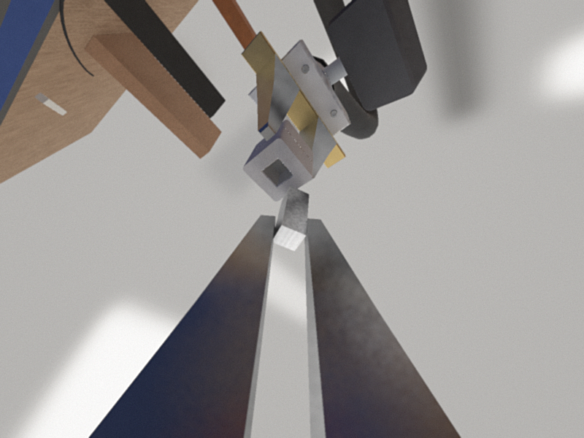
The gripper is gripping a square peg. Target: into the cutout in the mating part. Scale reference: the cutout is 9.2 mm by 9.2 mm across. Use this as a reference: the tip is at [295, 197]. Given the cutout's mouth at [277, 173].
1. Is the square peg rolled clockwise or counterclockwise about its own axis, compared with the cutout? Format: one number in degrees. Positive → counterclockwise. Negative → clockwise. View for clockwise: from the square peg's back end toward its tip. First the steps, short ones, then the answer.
Across its tip, its midline runs from [285, 193] to [304, 201]
Matched to the cutout, that would run from [288, 190] to [301, 204]
So it's rolled about 26° counterclockwise
So: +26
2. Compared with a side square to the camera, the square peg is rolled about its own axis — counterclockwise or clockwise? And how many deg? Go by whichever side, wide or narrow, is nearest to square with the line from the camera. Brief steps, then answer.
Across its tip, its midline runs from [285, 193] to [304, 201]
Square to the camera, that would run from [284, 195] to [305, 199]
So it's rolled about 18° clockwise
So: Clockwise, 18 deg
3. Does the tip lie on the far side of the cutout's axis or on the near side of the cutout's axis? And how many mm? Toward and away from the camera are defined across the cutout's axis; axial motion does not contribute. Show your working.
Tip at [295, 197], cutout at [277, 173]
Gap along the axis ≈ 3.7 mm
Pushed straight in, it lands at [295, 192]
Its miss has a component of 14.7 px to the far side
Scale that way ≈ 2.01 px/mm
Offset = 14.7 / 2.01 = 7.3 mm
So: Far side, 7.3 mm
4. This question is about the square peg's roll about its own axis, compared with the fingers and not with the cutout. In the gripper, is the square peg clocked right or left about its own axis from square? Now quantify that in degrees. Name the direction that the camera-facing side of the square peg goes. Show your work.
Across its tip, its midline runs from [285, 193] to [304, 201]
Square in the fingers, that would run from [284, 196] to [305, 198]
So it's rolled about 20° right
So: Right, 20 deg
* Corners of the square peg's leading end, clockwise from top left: [290, 185], [309, 194], [299, 208], [281, 200]
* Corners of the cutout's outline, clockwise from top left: [261, 171], [278, 158], [292, 175], [276, 186]
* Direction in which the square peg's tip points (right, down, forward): [0.10, -0.64, 0.76]
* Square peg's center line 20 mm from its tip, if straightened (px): [290, 229]
